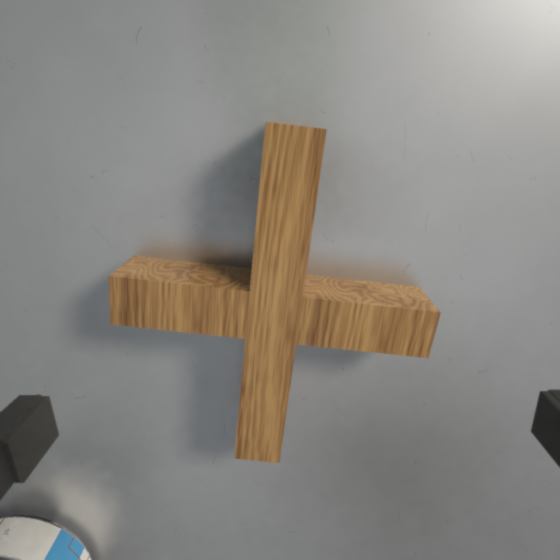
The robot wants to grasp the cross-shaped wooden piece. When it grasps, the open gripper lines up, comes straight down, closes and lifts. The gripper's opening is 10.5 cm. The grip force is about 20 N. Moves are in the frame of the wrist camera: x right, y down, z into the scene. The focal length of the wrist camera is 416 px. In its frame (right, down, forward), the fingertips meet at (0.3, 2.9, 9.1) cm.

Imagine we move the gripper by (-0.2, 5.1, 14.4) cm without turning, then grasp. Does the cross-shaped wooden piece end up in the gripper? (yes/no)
yes
